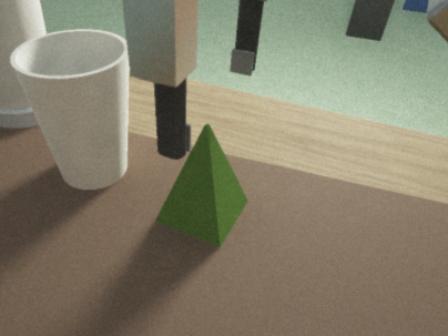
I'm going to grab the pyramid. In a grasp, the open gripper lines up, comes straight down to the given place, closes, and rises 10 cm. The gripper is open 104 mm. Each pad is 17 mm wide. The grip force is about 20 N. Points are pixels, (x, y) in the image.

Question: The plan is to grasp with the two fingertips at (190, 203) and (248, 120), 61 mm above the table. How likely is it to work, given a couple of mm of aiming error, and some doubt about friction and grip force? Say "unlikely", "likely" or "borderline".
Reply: borderline
